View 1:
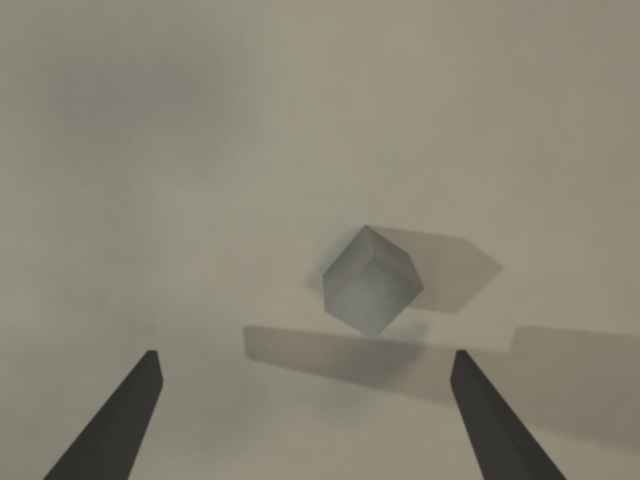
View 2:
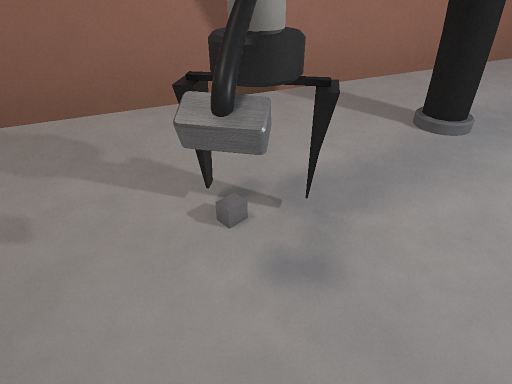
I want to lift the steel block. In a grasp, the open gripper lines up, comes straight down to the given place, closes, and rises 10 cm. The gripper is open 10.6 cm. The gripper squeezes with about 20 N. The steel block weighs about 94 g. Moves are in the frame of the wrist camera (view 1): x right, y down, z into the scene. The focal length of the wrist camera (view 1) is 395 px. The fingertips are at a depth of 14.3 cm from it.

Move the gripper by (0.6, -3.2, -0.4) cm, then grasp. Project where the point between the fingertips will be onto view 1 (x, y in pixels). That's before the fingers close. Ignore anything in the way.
(325, 277)

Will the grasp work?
Yes
